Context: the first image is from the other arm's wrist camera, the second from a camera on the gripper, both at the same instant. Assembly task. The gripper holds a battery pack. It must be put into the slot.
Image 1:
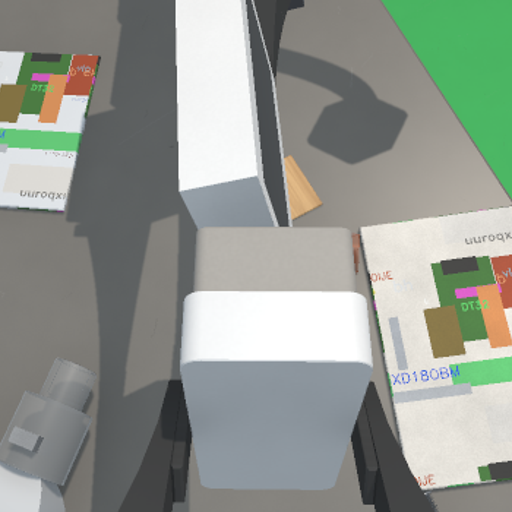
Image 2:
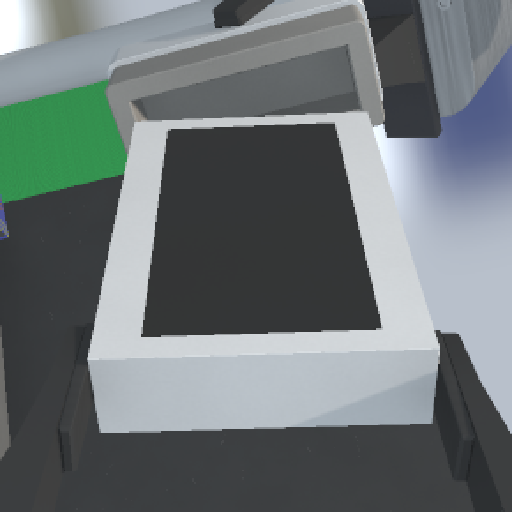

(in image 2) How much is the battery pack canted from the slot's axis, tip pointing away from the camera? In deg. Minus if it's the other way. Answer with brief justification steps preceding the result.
If it were straight, the battery pack would be seen about 24° from end-on
It's seen about 28° from end-on
Its back end leans 28 - 24 = 4° away from the camera, so its tip points toward the camera
Answer: -4
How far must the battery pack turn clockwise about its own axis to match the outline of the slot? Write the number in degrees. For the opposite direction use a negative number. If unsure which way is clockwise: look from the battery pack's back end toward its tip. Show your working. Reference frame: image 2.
Across its tip, its midline runs from (138, 151) to (366, 142)
Matched to the slot, that would run from (143, 173) to (364, 119)
So it's rolled about 13° clockwise
Answer: -13
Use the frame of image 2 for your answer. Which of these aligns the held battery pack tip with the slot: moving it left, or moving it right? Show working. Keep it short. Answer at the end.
Tip at (251, 146), slot at (245, 106)
Gap along the axis ≈ 15.5 mm
Pushed straight in, it lands at (251, 122)
Its miss has a component of 5.9 px right
Scale that way ≈ 3.9 px/mm
Offset = 5.9 / 3.9 = 1.5 mm
Answer: left
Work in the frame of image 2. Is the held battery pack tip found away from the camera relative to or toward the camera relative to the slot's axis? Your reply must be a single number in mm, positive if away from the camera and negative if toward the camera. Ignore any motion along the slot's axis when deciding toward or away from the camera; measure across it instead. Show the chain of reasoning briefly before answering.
Image 2: tip at (251, 146), slot at (245, 106)
Image 1: tip at (248, 256), slot at (269, 316)
Let g be the gap along the axis, d the offset away from image 2's camera, and s the offset to the right in image 2
s ≈ 1.5 mm
In image 2 it looks 9.8 mm out along the axis: 0.36 g + 0.93 d - 0.01 s = 9.8
In image 1 it looks 13.8 mm out along the axis: 0.87 g - 0.11 d + 0.47 s = 13.8
Solving: g = 15.6 mm, d = 4.5 mm
Answer: 4.5
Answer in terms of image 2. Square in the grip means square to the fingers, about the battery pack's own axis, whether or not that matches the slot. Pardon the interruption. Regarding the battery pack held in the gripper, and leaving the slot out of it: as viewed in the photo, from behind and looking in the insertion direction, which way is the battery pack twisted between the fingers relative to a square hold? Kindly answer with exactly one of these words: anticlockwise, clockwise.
anticlockwise
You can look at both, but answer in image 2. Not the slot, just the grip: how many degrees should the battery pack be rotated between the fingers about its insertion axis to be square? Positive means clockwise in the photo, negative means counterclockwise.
3°
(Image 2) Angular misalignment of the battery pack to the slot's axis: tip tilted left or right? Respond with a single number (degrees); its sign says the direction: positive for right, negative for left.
-1
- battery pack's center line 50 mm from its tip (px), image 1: (235, 101)
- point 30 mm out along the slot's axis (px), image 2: (245, 154)
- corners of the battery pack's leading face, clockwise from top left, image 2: (134, 121), (367, 111), (364, 171), (141, 180)
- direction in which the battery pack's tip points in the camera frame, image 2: [0.01, -0.53, 0.85]
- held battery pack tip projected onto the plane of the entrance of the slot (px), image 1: (248, 315)
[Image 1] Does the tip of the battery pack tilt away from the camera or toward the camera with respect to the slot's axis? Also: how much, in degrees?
0°
